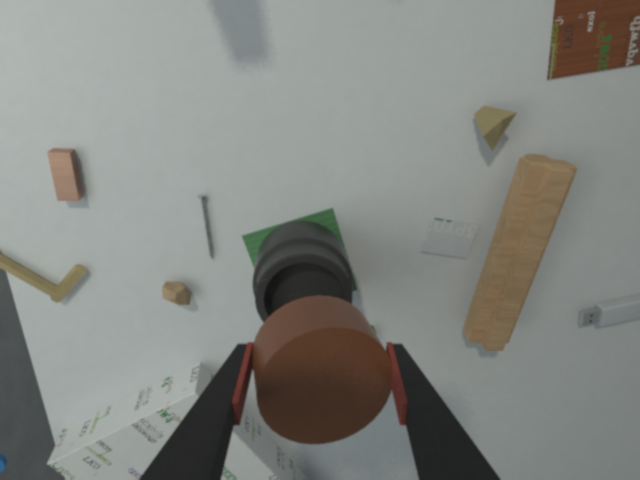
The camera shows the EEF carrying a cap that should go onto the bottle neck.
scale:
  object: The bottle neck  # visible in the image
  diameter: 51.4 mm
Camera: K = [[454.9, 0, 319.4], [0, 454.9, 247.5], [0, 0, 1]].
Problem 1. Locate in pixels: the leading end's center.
(313, 350)
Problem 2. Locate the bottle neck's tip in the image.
(304, 299)
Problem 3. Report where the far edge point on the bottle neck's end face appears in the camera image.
(308, 340)
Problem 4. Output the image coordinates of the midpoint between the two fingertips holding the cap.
(319, 351)
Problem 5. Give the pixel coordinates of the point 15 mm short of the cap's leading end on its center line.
(320, 370)
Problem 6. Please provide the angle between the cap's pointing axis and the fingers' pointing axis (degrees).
12
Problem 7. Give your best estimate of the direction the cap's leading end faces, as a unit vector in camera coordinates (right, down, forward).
[-0.20, -0.35, 0.91]
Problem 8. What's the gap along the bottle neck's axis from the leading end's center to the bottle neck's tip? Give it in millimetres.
34.1 mm
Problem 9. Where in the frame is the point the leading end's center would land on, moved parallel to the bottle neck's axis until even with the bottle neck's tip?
(310, 314)
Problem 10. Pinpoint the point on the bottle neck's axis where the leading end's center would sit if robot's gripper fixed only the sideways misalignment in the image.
(307, 334)
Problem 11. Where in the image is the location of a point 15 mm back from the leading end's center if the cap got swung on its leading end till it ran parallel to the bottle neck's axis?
(315, 370)
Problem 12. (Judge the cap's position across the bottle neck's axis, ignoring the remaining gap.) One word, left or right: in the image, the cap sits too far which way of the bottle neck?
right
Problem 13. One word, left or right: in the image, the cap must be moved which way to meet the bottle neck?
left
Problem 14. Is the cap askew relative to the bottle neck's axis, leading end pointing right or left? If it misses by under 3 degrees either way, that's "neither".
left
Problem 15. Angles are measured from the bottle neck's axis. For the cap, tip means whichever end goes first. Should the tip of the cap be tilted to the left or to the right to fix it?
The tip should be tilted to the right.
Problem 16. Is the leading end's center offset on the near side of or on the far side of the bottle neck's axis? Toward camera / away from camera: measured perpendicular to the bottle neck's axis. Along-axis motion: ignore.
far side
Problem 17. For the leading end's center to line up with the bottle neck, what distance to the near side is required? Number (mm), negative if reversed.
+9.0
